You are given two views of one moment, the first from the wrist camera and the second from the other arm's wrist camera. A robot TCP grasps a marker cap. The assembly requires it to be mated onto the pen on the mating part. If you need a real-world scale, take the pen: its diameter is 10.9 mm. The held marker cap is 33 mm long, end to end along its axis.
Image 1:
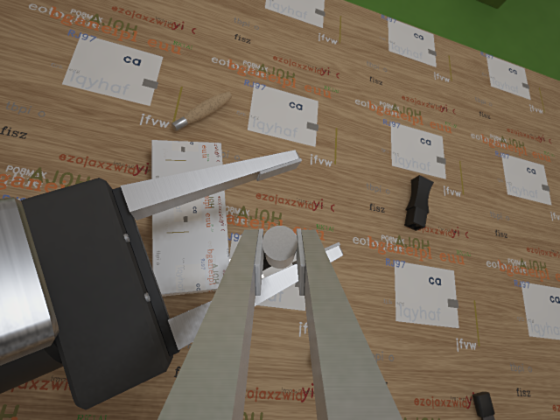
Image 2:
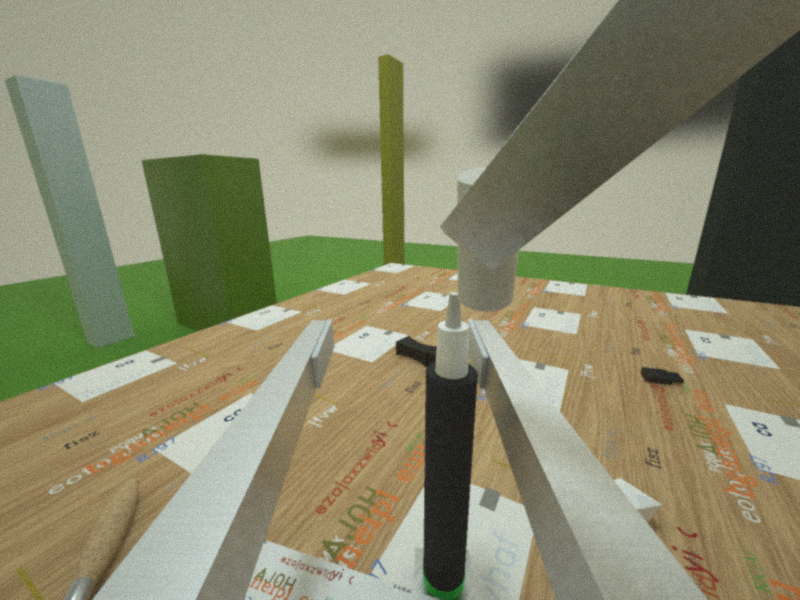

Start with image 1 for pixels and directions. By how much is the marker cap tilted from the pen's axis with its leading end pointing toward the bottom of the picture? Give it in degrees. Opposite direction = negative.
-2

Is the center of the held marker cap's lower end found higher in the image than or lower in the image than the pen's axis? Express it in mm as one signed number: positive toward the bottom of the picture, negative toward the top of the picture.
11.1

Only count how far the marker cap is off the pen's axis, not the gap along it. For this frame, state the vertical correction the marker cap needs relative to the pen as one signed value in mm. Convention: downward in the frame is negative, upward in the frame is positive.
+11.1 mm

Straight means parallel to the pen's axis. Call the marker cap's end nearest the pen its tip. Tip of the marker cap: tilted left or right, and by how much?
Right by 17°
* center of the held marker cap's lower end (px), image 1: [280, 254]
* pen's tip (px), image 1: [293, 236]
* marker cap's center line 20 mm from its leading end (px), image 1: [280, 247]
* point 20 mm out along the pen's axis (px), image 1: [307, 226]
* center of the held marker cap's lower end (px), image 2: [484, 296]
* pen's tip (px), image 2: [454, 293]
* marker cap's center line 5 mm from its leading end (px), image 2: [485, 280]
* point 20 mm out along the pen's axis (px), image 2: [457, 229]
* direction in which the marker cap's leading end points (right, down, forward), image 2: [0.10, 0.82, 0.56]
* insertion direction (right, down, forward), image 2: [0.01, 0.95, 0.31]
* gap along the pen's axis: 2.9 mm
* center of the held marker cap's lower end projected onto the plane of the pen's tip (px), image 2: [484, 306]
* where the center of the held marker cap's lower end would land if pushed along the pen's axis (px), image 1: [278, 255]

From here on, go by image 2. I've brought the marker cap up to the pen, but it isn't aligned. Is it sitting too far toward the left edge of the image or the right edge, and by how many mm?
The right edge, 8.9 mm
